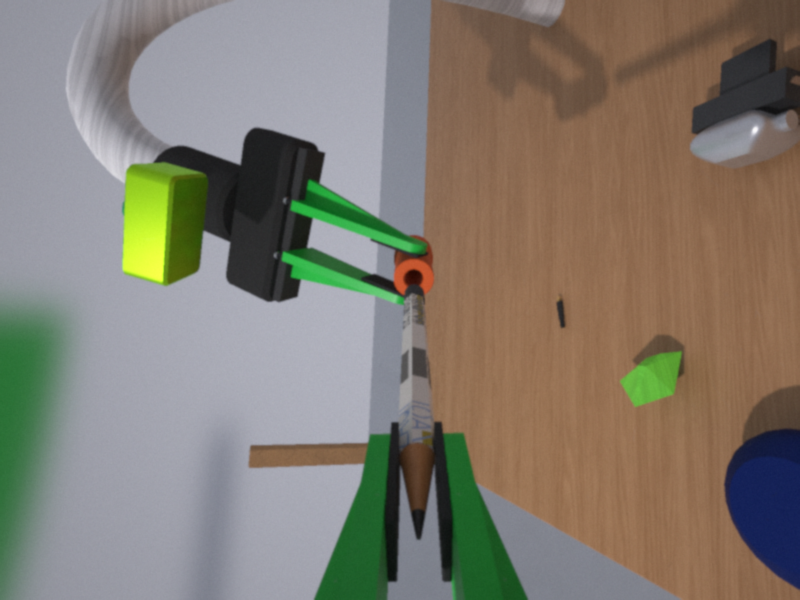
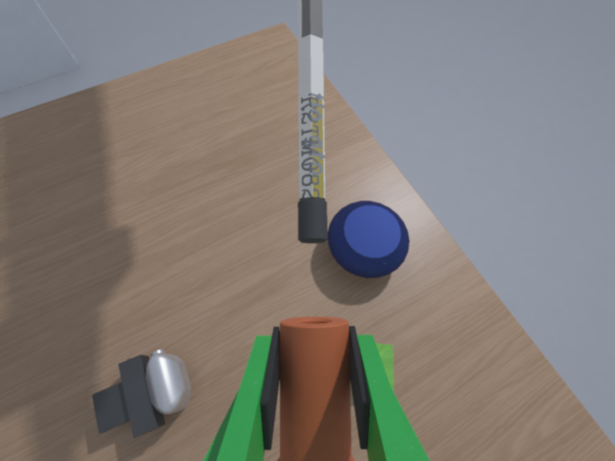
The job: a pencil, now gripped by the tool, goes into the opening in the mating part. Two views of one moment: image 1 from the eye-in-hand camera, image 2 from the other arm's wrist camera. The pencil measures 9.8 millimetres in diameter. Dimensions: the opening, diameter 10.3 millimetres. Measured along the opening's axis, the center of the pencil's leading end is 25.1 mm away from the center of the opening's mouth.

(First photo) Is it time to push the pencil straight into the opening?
Yes. It's lined up and straight, so slide it straight in.

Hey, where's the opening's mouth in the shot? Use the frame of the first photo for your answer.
[413, 278]

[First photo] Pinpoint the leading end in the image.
[414, 293]

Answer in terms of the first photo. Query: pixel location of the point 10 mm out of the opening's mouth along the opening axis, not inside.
[414, 284]

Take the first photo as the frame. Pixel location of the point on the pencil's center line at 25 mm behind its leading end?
[414, 311]

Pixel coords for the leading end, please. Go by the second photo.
[312, 242]

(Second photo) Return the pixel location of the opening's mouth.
[314, 320]

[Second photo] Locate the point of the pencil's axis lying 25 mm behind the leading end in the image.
[312, 168]

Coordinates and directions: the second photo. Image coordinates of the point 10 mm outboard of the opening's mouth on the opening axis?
[313, 289]

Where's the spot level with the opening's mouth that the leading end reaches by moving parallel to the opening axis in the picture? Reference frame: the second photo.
[313, 320]

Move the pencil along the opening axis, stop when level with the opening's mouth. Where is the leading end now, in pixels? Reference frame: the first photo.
[413, 278]

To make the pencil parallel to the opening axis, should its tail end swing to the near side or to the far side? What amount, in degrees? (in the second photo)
0.1 deg to the far side
